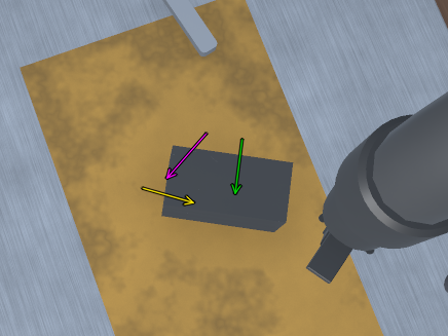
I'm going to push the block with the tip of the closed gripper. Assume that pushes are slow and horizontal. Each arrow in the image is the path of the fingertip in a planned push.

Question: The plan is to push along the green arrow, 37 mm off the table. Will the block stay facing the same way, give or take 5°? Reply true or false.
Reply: false
